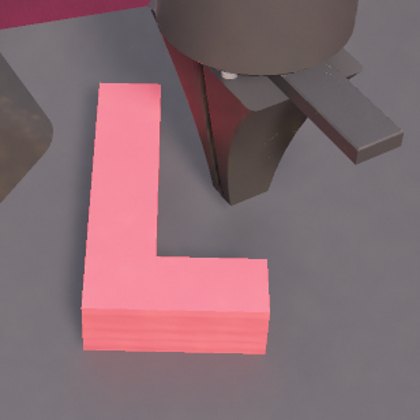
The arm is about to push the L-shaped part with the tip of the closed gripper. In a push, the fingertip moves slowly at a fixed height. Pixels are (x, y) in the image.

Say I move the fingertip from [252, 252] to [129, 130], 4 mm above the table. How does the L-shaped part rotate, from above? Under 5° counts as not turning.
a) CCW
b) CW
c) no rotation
a
